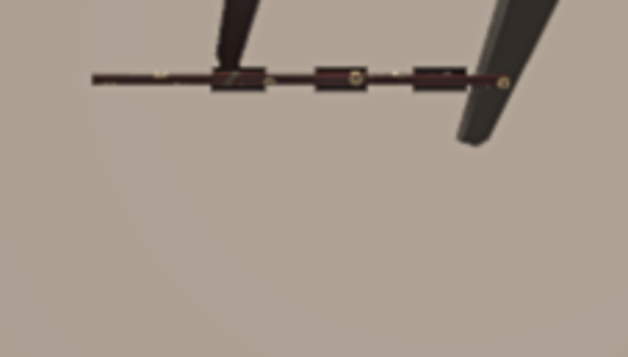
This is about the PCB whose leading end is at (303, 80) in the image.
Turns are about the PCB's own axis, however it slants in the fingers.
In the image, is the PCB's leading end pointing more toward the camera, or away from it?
toward
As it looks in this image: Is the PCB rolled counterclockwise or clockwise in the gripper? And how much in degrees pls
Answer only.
17° counterclockwise
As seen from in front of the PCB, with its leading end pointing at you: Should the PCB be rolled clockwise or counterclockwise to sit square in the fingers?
clockwise
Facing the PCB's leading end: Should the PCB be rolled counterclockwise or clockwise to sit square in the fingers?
clockwise
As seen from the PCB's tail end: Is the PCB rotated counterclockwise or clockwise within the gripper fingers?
clockwise
